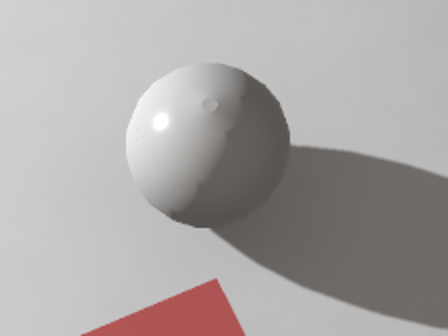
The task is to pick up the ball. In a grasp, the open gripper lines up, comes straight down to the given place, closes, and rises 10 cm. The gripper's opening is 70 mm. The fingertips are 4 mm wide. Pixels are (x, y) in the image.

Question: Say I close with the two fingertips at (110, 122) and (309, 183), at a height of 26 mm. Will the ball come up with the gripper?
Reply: Yes
